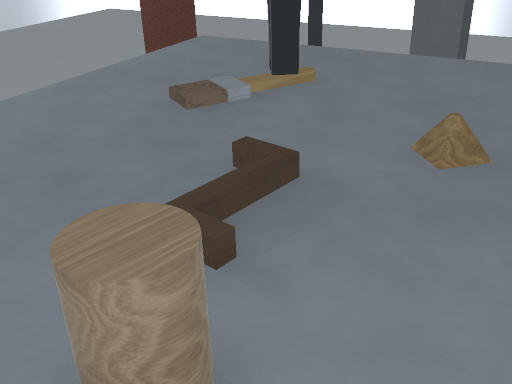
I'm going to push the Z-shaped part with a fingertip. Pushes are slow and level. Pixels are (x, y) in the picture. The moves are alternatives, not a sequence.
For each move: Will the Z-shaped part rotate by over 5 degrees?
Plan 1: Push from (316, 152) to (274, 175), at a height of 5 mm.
No.
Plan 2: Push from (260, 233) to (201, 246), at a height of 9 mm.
Yes.
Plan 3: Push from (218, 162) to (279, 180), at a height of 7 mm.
Yes.
